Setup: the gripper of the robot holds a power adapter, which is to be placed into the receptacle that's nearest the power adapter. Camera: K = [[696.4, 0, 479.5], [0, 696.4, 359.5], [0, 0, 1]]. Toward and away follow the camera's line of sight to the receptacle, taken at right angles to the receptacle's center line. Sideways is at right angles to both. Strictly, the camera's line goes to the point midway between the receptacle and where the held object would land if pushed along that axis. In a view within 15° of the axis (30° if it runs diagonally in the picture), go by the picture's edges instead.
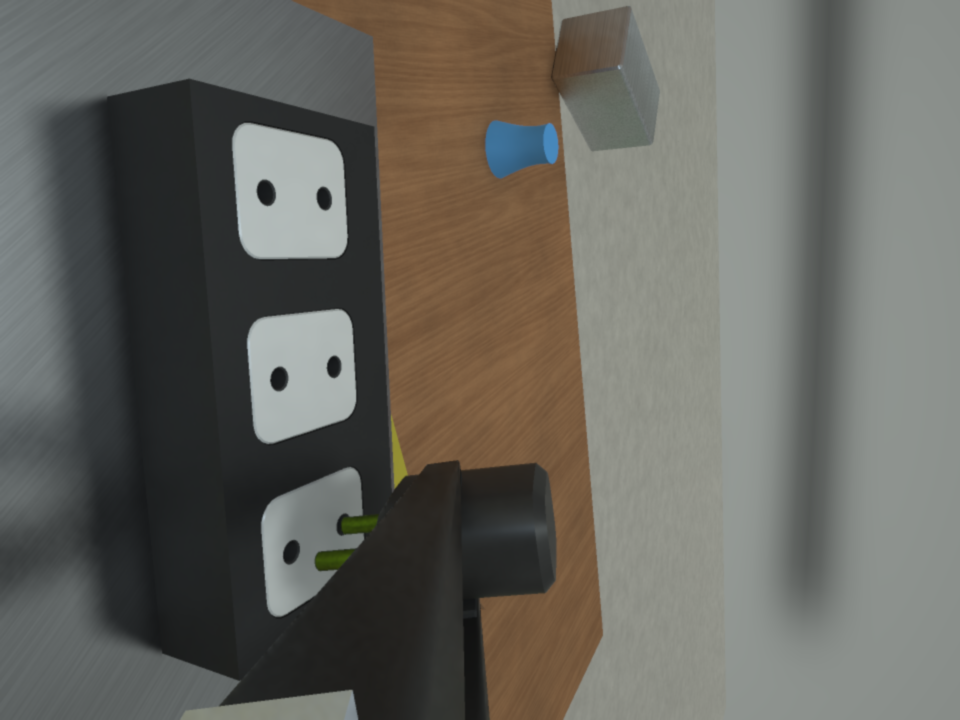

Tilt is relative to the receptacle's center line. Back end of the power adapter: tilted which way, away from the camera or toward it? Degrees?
Away from the camera, 16°
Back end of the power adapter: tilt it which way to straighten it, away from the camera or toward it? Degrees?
Toward the camera, 16°
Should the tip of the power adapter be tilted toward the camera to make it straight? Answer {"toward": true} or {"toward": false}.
{"toward": false}
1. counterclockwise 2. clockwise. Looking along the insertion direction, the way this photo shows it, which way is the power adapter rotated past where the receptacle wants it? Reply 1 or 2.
1
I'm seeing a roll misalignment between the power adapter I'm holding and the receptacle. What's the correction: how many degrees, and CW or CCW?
4° CW
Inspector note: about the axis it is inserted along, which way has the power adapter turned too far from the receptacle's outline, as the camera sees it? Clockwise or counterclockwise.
counterclockwise
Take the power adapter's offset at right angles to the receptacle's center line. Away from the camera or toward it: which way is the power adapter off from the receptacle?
toward
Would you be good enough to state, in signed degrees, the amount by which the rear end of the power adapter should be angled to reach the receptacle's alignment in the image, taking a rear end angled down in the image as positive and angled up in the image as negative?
+15°
